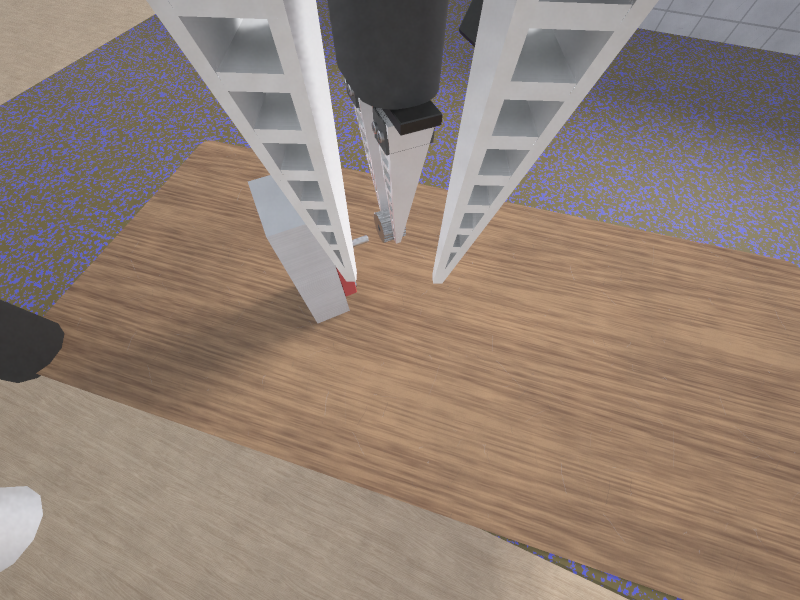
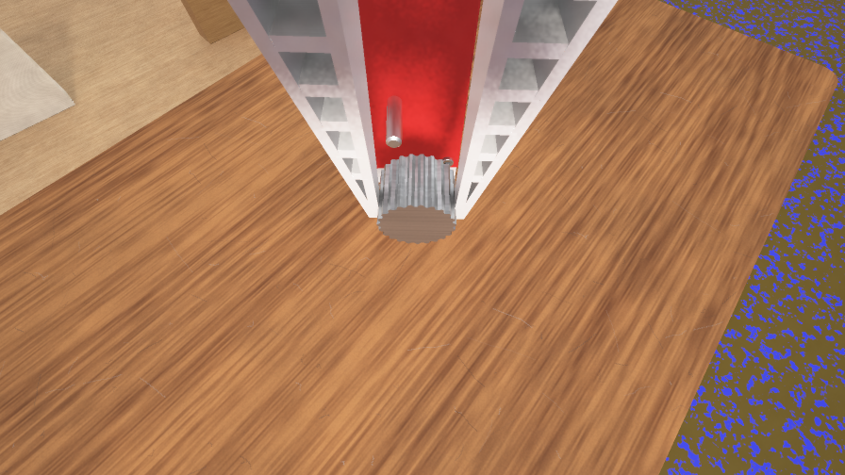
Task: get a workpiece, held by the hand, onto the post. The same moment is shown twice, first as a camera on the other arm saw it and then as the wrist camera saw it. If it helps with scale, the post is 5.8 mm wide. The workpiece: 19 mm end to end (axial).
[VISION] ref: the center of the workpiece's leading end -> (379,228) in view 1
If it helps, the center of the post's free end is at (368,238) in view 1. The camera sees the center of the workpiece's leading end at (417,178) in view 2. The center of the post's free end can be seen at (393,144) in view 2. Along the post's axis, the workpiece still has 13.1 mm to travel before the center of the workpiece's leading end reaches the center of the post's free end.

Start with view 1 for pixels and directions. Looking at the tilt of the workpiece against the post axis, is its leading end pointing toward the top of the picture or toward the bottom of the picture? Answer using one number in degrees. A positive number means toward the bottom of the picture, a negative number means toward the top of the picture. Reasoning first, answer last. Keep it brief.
Leading end at (379,228)
10 mm back along its center line: (390,224)
If it were straight, that would be at (390,224)
The difference has a component of 0.4 px toward the bottom of the picture
At about 1.23 px/mm, that's 0.4 / 1.23 = 0.3 mm
Its back end leans asin(0.3 / 10) = 2° that way, so its leading end points toward the top of the picture
=> -2
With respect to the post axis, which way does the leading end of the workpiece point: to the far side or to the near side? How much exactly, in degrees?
1° to the far side
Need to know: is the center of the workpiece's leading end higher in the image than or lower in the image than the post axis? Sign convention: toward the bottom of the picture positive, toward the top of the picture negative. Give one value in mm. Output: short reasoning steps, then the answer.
Leading end at (379,228), post at (368,238)
Gap along the axis ≈ 13.1 mm
Pushed straight on, it lands at (364,233)
Its miss has a component of 5.9 px toward the top of the picture
Scale that way ≈ 1.26 px/mm
Offset = 5.9 / 1.26 = 4.7 mm
=> -4.7
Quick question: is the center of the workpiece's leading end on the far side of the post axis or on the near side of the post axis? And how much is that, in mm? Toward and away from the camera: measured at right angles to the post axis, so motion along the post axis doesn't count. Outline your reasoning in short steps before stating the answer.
View 1: leading end at (379,228), post at (368,238)
View 2: leading end at (417,178), post at (393,144)
Let g be the gap along the axis, d the offset away from view 1's camera, and s the offset downward in view 1
s ≈ -4.7 mm
In view 1 it looks 11.6 mm out along the axis: 0.98 g - 0.17 d = 11.6
In view 2 it looks 8.4 mm across the axis (right is positive): 0.68 d - 0.73 s = 8.4
Solving: g = 13.1 mm, d = 7.3 mm
=> 7.3 mm to the far side
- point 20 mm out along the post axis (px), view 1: (390,230)
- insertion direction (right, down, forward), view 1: [-0.91, 0.37, -0.20]
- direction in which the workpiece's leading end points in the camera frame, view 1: [-0.92, 0.34, -0.19]
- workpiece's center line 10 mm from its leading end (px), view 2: (417,202)
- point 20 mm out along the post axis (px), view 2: (392,190)
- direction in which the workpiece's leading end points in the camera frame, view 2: [0.01, -0.89, 0.46]
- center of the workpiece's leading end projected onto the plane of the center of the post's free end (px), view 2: (417,149)
